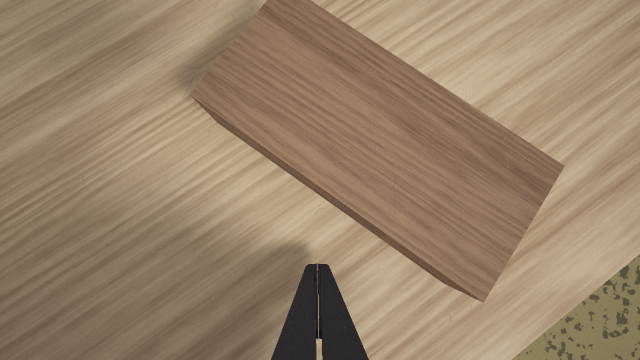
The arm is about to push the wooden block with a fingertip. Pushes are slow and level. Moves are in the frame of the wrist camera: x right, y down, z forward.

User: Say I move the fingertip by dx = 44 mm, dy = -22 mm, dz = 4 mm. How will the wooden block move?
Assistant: It slides, and turns counterclockwise by about 15° (seen from above).

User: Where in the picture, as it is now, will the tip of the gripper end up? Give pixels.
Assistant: (417, 214)

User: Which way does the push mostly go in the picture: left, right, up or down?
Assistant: right

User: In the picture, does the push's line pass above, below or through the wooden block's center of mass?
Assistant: Below it

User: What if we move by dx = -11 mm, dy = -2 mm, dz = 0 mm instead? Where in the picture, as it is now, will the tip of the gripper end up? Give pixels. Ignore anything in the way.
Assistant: (291, 263)

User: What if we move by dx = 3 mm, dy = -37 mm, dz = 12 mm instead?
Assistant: (323, 181)

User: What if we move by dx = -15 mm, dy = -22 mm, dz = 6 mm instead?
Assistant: (284, 215)

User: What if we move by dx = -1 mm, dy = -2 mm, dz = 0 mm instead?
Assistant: (314, 261)
